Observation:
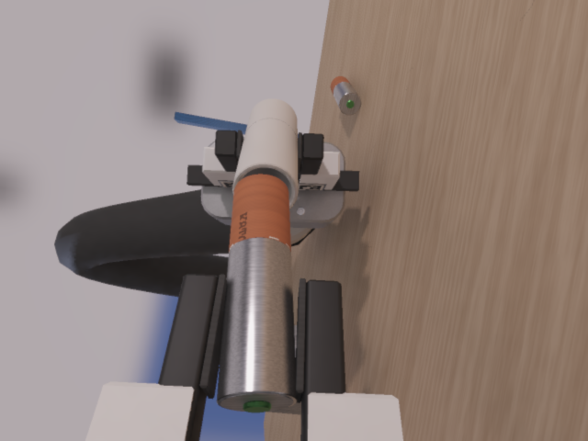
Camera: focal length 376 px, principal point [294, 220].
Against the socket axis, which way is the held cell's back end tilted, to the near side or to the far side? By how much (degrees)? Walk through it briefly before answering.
Leading end at [261, 193]
50 mm back along its center line: [258, 339]
If it were straight, that would be at [246, 314]
The difference has a component of 28.2 px to the far side
At about 2.53 px/mm, that's 28.2 / 2.53 = 11.1 mm
Its back end leans asin(11.1 / 50) = 13° that way, so its leading end points to the near side
Answer: 13° to the far side
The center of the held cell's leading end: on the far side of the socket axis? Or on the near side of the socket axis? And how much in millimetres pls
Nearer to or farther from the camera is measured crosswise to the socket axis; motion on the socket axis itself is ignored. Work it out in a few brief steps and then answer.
Leading end at [261, 193], socket at [265, 192]
Gap along the axis ≈ 13.0 mm
Pushed straight in, it lands at [264, 172]
Its miss has a component of 19.0 px to the near side
Scale that way ≈ 2.29 px/mm
Offset = 19.0 / 2.29 = 8.3 mm
Answer: 8.3 mm to the near side
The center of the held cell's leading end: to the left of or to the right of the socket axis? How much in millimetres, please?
1.3 mm left
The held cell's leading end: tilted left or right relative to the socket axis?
Left
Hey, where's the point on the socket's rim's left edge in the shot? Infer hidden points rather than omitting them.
[238, 188]
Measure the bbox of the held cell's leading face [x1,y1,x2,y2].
[234, 173, 288, 210]
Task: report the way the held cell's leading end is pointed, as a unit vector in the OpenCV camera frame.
[-0.04, -0.78, 0.62]
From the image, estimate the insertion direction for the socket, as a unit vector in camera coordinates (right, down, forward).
[0.00, -0.62, 0.79]
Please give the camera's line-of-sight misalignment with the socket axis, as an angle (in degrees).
34
